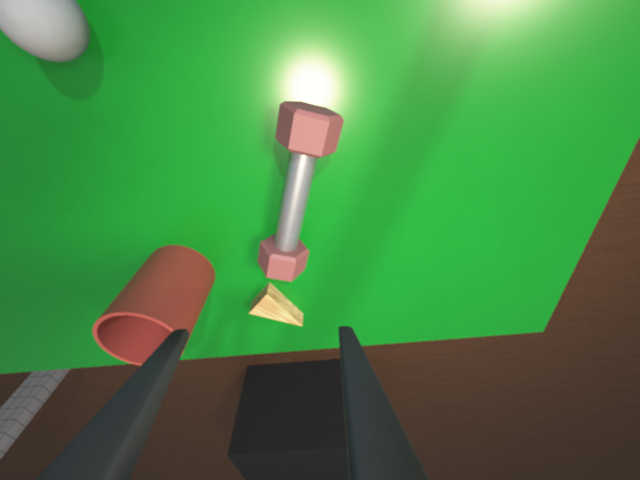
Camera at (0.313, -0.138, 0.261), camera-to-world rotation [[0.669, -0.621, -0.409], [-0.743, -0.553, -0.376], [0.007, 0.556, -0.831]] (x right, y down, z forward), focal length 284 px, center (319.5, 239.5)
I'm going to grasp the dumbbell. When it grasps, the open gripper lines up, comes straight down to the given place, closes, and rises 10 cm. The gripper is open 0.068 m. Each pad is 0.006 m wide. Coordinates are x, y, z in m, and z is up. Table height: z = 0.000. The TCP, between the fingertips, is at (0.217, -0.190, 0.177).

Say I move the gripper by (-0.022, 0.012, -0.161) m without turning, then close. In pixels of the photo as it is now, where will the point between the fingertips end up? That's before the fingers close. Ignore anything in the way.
(266, 196)

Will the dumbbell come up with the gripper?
No

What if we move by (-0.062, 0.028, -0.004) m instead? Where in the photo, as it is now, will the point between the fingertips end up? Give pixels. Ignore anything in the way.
(149, 358)

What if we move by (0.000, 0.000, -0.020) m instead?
(269, 298)
